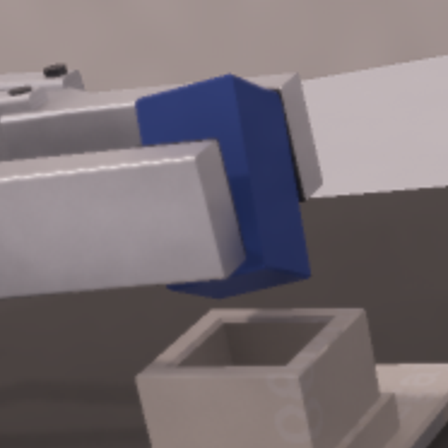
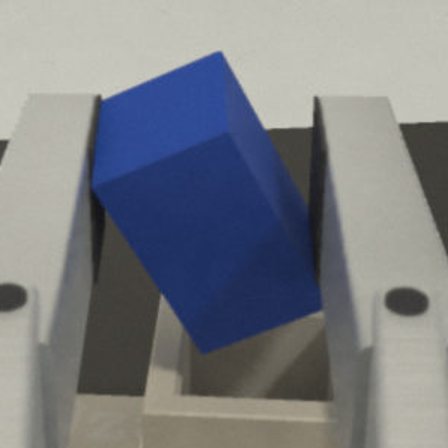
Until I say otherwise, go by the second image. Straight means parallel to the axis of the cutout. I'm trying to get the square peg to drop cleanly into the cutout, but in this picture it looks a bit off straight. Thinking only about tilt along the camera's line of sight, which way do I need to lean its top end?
Away from the camera

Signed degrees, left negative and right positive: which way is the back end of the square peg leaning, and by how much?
-25°

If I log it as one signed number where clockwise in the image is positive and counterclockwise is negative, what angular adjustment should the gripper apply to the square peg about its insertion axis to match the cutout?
3°

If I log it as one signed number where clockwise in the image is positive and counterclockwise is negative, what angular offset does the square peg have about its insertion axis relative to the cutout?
-3°

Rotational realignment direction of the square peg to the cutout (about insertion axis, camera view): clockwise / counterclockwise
clockwise
